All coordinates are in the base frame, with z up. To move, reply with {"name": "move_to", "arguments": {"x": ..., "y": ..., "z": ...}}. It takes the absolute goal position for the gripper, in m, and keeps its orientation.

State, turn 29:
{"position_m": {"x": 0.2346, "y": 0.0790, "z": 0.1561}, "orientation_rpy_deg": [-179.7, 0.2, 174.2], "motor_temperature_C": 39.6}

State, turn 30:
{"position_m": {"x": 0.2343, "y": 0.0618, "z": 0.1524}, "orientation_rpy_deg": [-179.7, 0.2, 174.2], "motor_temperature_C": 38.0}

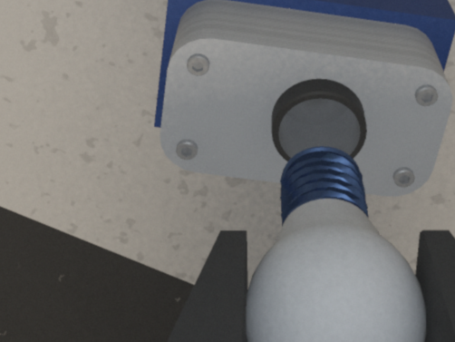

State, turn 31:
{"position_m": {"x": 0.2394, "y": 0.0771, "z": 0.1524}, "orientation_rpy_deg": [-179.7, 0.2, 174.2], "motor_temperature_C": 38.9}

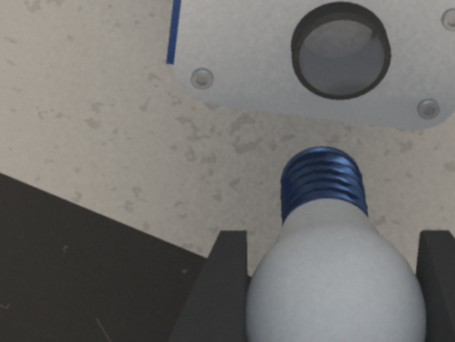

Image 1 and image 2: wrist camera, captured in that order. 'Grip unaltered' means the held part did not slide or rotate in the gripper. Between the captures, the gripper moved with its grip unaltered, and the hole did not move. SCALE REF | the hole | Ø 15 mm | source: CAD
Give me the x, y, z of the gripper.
{"x": 0.2394, "y": 0.0771, "z": 0.1524}

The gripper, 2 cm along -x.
{"name": "move_to", "arguments": {"x": 0.2194, "y": 0.0771, "z": 0.1524}}

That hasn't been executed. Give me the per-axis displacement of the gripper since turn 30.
{"x": 0.0051, "y": 0.0153, "z": 0.0000}
